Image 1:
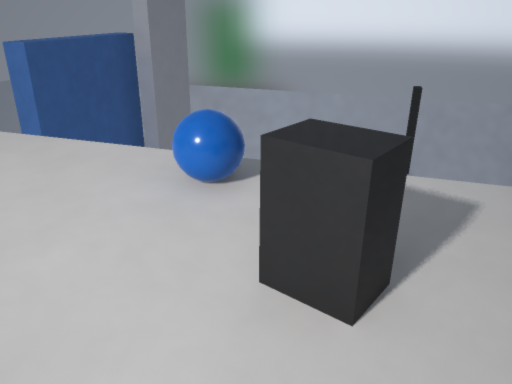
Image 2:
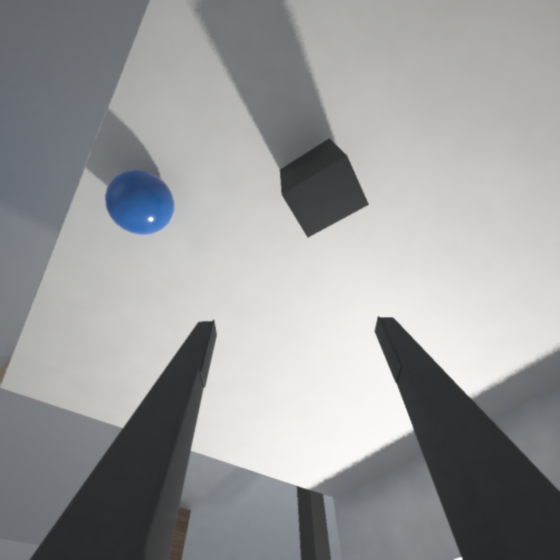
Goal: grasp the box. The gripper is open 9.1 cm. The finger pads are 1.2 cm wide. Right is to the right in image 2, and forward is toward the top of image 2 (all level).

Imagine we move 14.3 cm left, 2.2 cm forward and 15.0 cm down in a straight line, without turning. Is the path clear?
Yes.
